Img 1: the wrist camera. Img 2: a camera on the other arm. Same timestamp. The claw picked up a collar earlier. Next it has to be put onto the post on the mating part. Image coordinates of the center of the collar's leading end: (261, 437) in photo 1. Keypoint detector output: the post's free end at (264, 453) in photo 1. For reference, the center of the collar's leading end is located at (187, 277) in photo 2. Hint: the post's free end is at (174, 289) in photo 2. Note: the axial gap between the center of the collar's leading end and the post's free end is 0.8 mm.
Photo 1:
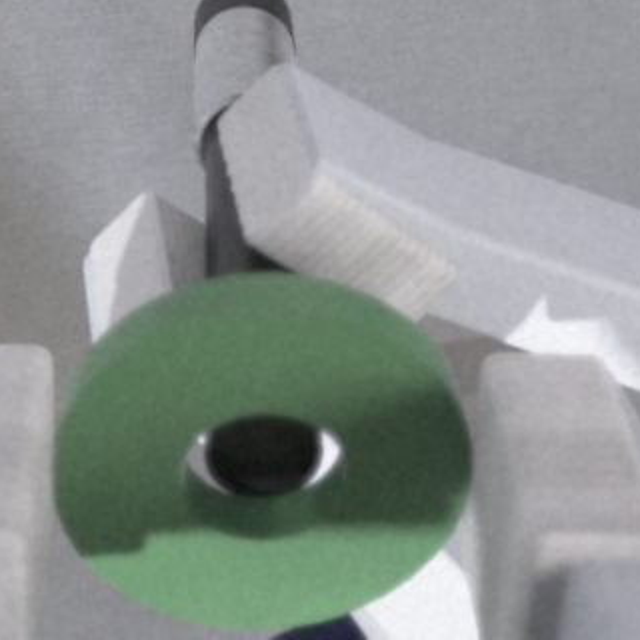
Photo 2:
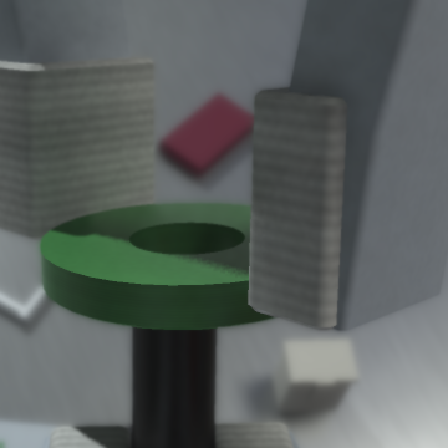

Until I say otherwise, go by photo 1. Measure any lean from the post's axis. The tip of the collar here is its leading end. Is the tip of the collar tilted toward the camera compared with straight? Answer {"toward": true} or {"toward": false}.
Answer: {"toward": true}
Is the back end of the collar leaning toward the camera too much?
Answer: No
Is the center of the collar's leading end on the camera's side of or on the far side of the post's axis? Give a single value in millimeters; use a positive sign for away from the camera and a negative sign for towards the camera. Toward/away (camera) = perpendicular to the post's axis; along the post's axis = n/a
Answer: -2.1
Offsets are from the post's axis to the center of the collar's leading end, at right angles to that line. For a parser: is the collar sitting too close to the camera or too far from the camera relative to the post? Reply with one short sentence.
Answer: It is too close to the camera.
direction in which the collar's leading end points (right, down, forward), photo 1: [-0.05, -0.46, 0.89]
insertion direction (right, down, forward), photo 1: [-0.05, -0.42, 0.90]
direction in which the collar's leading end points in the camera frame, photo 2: [0.02, 0.96, 0.29]
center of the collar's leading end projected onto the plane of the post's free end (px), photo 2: (187, 284)
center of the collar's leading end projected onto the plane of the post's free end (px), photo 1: (261, 430)
